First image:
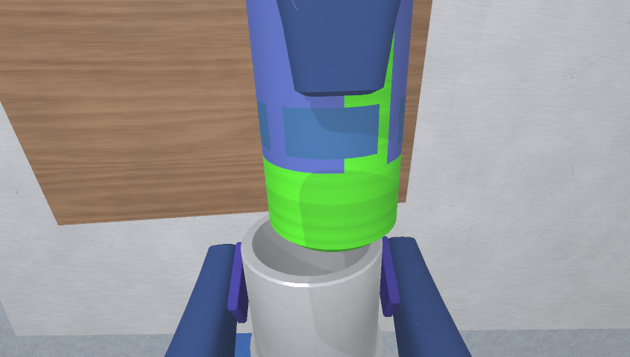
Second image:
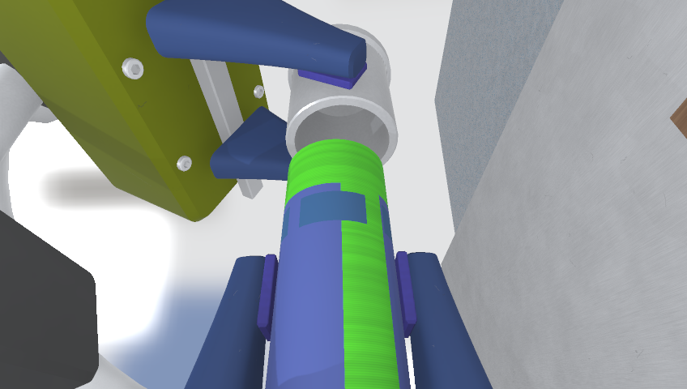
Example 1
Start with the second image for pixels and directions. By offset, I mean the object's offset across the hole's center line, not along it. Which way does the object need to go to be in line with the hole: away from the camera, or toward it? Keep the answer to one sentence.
It needs to go toward the camera.

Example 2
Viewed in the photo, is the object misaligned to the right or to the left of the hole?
Left

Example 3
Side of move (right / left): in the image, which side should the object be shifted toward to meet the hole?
Right

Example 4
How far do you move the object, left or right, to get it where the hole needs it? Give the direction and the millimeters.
2 mm right
